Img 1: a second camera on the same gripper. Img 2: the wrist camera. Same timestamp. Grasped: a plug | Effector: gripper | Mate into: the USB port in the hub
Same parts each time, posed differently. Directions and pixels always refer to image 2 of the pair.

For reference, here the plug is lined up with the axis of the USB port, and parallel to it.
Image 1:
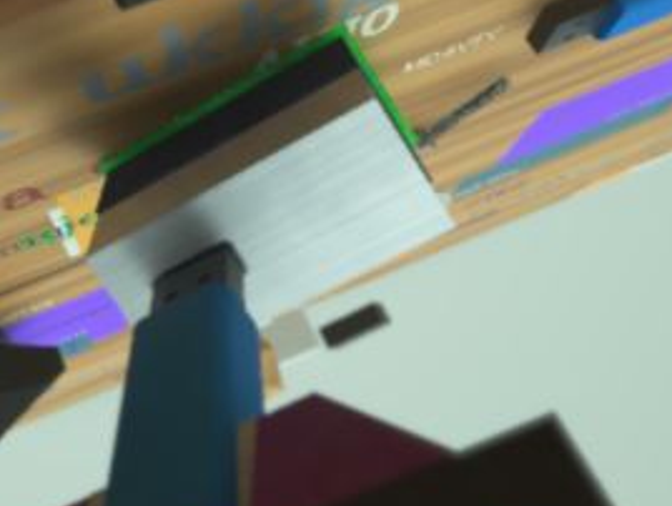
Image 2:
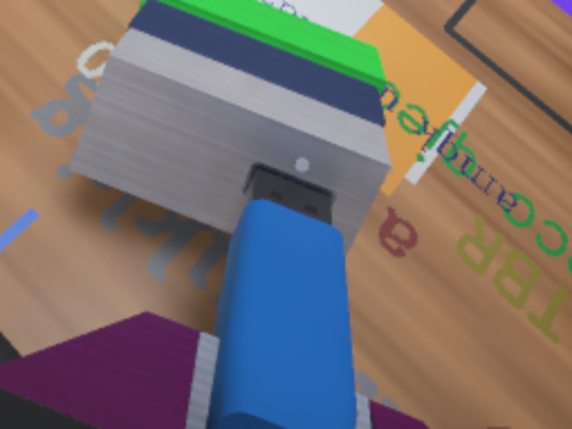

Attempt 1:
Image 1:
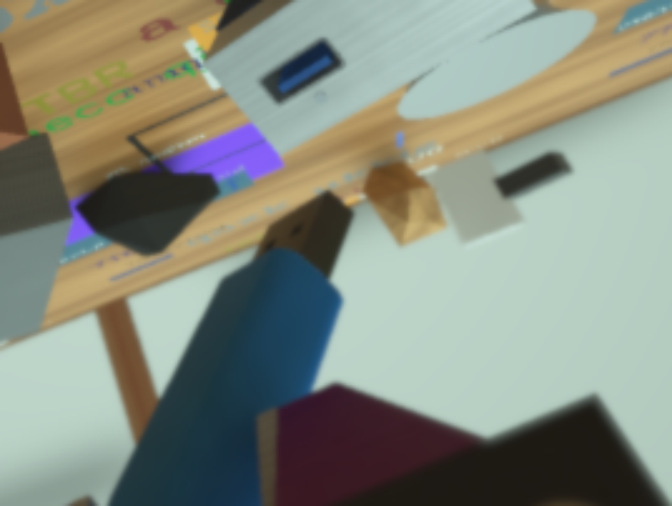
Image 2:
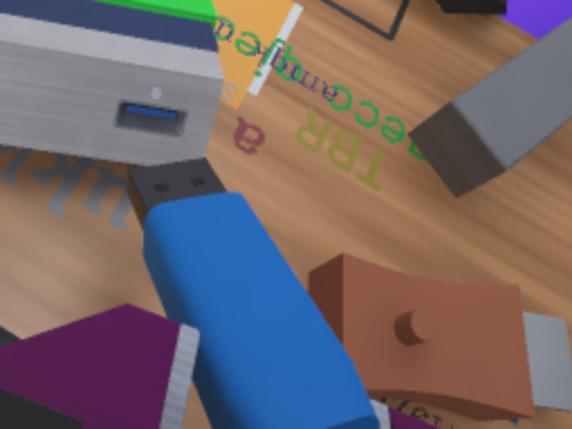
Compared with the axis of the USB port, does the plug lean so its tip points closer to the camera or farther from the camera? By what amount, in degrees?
4° closer

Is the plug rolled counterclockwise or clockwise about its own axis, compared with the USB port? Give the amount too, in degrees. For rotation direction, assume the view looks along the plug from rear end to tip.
10° counterclockwise

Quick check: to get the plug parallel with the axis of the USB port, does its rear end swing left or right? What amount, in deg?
14° left

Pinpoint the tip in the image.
(166, 175)

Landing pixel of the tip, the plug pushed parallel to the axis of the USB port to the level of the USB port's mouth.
(158, 85)

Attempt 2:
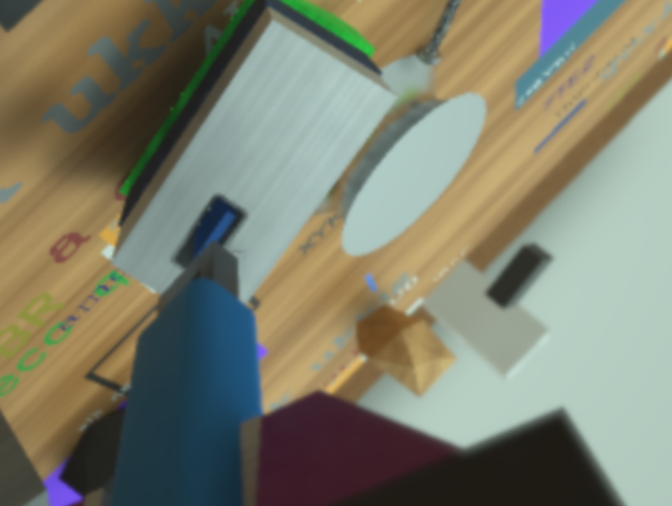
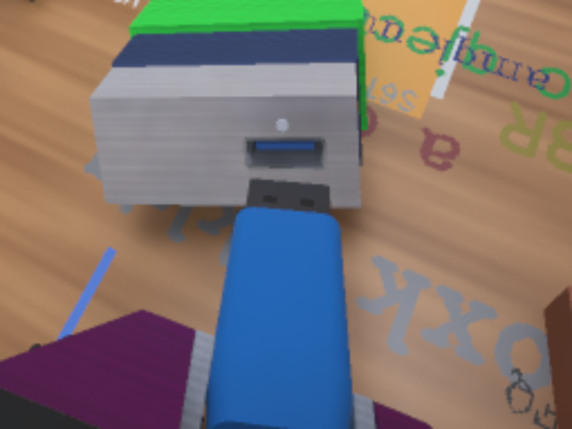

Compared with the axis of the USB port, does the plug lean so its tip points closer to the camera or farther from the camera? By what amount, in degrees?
3° farther

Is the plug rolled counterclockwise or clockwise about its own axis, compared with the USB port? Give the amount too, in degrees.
7° clockwise

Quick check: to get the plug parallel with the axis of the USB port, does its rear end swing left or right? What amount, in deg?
3° left

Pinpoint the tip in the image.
(288, 194)

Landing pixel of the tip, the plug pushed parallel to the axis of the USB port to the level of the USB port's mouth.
(293, 156)
